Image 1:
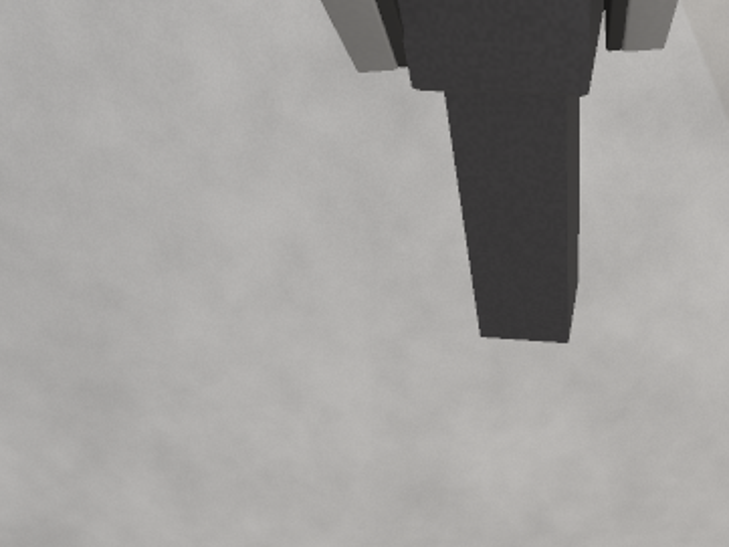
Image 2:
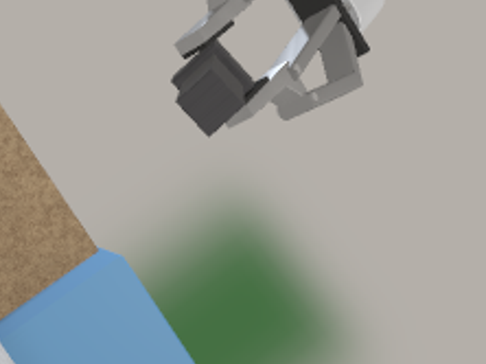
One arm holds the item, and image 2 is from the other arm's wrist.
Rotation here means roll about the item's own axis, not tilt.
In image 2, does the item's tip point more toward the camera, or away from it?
Toward
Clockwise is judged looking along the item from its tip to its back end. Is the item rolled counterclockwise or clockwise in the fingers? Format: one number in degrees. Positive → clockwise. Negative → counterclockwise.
-10
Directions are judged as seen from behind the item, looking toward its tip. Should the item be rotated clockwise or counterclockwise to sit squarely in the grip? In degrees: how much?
10° counterclockwise
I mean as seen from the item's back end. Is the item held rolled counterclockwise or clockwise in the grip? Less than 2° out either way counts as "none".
Clockwise
